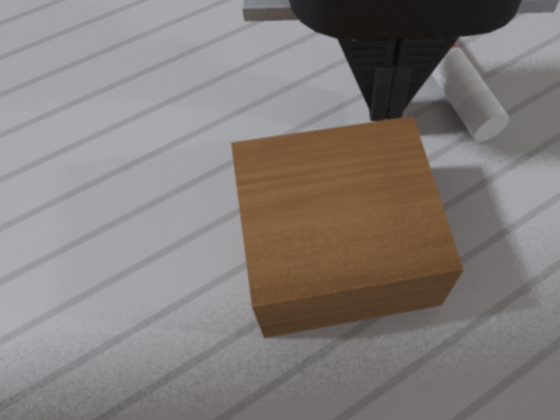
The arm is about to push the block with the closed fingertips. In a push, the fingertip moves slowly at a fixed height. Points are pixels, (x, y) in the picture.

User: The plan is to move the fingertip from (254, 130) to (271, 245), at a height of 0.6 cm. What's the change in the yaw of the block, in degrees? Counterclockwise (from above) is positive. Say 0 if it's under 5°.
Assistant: 27

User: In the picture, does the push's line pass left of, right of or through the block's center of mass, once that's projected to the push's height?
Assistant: Left of it

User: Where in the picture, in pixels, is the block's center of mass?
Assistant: (339, 226)

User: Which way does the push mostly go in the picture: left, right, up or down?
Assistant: down
